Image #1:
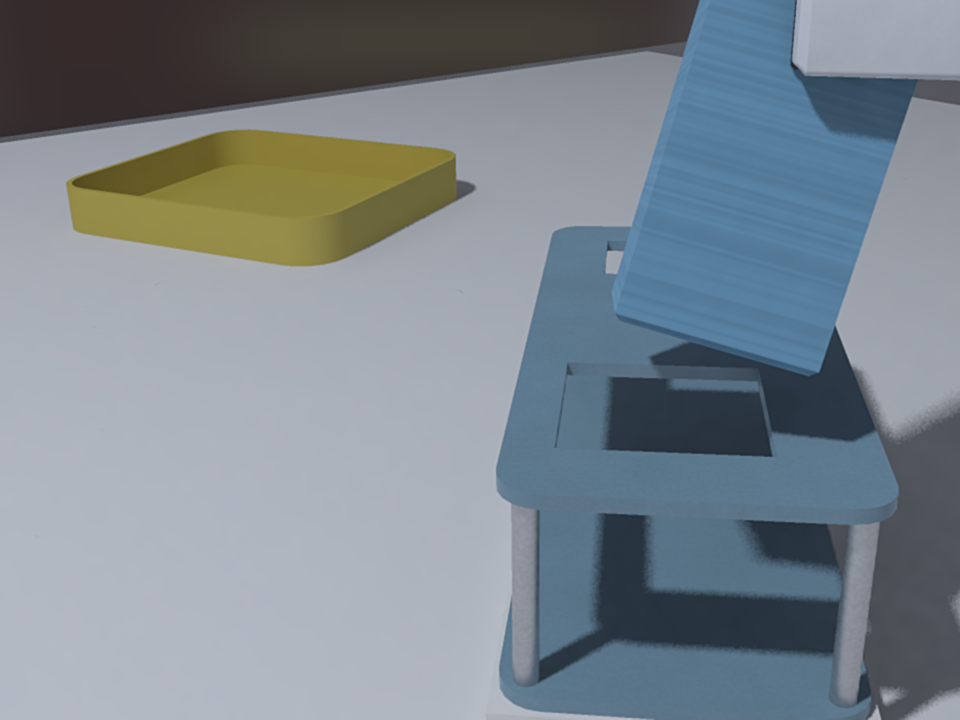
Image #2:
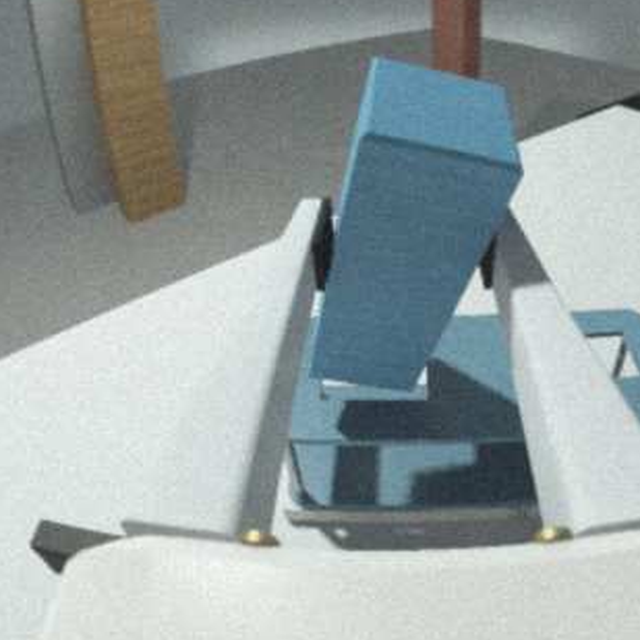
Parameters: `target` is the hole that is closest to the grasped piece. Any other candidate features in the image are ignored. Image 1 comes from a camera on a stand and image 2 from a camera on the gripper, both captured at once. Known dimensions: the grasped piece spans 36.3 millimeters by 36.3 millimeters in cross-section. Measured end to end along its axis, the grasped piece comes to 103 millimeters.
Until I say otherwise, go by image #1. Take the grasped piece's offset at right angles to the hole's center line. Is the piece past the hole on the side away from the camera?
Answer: No
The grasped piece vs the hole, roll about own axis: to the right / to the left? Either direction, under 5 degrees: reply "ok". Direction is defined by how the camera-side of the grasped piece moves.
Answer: ok
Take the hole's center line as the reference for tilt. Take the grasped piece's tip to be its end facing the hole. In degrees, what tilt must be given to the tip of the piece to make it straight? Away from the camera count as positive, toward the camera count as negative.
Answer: +15°
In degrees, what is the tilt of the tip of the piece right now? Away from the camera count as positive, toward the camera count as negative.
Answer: -15°
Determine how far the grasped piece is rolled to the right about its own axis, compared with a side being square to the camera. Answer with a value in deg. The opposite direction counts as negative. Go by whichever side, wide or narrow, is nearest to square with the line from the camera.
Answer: 7
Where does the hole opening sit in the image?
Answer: (663, 405)
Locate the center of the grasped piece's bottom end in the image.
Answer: (704, 335)
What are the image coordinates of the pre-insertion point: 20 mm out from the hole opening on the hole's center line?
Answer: (667, 309)
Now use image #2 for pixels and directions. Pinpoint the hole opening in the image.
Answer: (375, 362)
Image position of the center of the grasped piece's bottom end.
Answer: (363, 343)
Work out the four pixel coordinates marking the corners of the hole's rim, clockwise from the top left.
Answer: (329, 330), (424, 330), (427, 399), (319, 399)
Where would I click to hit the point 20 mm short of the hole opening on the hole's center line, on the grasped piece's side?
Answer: (372, 323)
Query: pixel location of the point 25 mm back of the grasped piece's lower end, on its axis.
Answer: (376, 303)
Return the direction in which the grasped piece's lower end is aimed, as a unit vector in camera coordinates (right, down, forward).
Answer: [-0.25, 0.69, 0.68]
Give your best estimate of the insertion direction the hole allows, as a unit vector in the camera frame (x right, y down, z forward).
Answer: [0.00, 0.87, 0.50]
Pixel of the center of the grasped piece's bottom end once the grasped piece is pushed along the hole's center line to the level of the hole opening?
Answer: (366, 375)
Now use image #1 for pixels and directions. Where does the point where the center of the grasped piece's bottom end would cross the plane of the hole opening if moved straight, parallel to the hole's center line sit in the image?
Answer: (700, 413)
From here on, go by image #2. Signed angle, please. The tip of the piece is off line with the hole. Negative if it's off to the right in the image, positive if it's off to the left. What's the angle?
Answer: 13°
